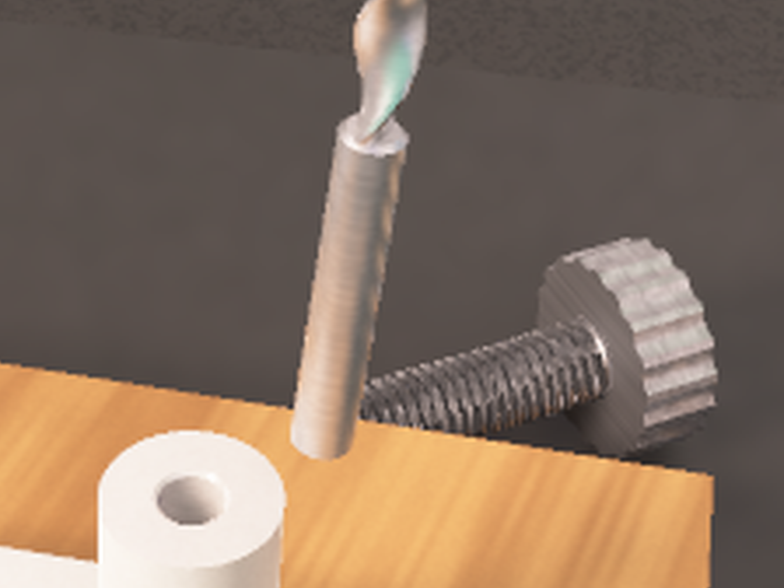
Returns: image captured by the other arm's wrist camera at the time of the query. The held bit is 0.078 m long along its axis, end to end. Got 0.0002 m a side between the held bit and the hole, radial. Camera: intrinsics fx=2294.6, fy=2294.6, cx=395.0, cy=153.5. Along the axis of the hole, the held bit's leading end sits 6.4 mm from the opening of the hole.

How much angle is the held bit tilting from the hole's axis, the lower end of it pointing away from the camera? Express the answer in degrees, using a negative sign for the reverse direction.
-2.6
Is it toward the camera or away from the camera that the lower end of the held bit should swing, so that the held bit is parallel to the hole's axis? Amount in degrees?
2.6° away
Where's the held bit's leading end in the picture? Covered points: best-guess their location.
(321, 442)
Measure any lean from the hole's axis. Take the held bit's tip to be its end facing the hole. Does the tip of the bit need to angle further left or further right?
Further right
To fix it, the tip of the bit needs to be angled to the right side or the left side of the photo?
It needs to be angled to the right side.
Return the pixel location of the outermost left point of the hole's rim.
(157, 495)
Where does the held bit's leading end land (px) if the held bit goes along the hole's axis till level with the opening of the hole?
(317, 491)
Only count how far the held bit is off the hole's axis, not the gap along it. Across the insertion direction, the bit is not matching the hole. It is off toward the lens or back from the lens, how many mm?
Back from the lens, 1.6 mm.
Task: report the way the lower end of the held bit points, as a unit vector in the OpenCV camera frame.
[-0.14, 0.81, 0.57]
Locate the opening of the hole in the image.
(191, 497)
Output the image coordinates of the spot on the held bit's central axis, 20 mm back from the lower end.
(349, 270)
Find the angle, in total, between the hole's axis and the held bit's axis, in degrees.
4.6
